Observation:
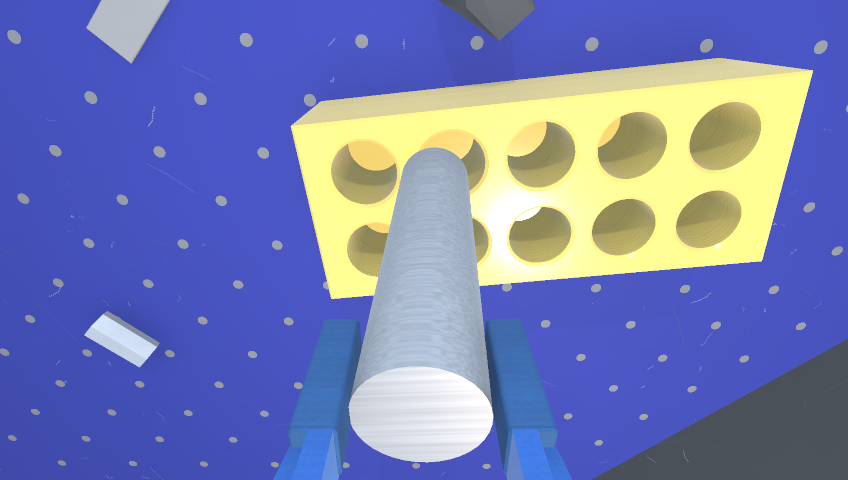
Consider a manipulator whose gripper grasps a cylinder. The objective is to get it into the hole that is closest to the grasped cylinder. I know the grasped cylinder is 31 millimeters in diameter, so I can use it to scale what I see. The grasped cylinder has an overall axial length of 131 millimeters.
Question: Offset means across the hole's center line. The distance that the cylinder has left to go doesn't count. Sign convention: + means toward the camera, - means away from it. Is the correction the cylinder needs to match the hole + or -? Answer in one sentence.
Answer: The correction is +.
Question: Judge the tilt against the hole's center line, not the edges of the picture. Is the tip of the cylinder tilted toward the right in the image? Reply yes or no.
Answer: yes
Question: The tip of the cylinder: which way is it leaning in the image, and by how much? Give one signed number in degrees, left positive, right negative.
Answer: -3°
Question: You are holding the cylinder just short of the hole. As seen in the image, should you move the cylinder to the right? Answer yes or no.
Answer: Yes
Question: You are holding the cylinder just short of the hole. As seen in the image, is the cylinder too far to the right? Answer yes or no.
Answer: No
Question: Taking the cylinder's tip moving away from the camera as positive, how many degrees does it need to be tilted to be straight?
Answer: 4°
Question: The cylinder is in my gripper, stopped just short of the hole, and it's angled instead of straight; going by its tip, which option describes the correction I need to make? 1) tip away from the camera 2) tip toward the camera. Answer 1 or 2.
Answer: 1
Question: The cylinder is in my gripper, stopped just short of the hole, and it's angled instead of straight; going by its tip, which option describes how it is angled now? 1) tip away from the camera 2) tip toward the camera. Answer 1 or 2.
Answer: 2
